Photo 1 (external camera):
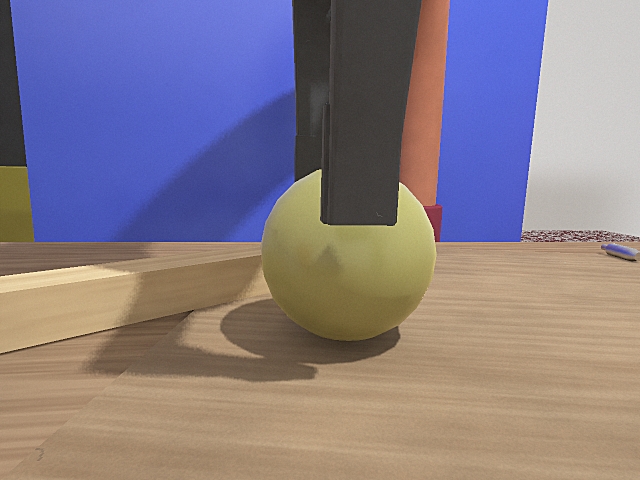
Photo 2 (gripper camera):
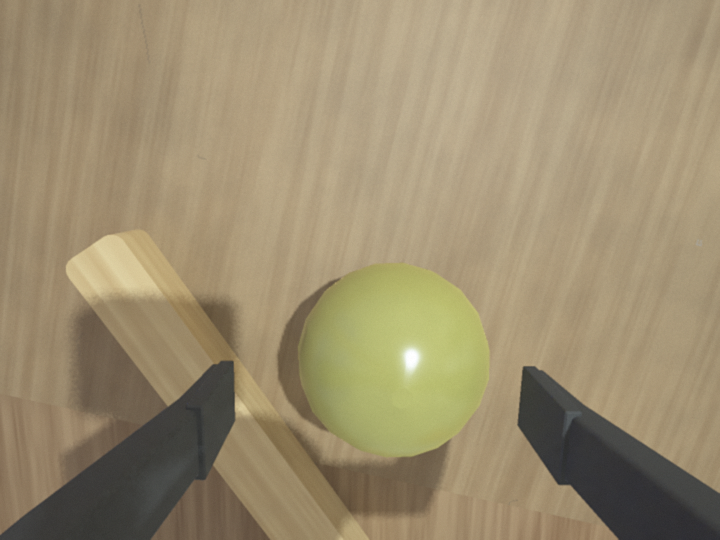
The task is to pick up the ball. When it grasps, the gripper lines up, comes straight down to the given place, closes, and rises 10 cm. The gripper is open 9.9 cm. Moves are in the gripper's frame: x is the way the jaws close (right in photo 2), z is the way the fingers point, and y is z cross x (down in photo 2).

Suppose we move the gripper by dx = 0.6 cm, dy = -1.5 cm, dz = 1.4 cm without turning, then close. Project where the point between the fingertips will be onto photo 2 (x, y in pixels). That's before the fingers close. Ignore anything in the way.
[392, 338]

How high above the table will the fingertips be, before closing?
4.0 cm

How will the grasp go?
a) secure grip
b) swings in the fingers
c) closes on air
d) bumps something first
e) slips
a

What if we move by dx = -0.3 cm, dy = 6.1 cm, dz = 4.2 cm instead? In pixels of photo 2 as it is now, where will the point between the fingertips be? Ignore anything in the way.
[362, 477]

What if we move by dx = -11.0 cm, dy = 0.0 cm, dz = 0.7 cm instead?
[69, 380]

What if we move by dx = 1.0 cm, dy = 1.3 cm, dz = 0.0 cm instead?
[405, 428]

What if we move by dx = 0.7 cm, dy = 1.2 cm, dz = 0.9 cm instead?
[394, 414]

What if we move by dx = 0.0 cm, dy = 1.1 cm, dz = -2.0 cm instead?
[380, 454]

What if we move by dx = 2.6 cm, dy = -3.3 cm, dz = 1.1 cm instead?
[450, 294]
